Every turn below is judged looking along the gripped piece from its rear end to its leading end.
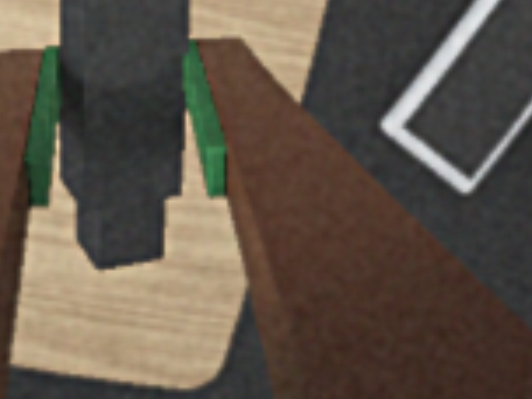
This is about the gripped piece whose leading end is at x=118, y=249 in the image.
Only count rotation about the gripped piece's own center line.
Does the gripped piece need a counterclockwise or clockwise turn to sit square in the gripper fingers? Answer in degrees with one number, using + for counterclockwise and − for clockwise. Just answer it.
-20
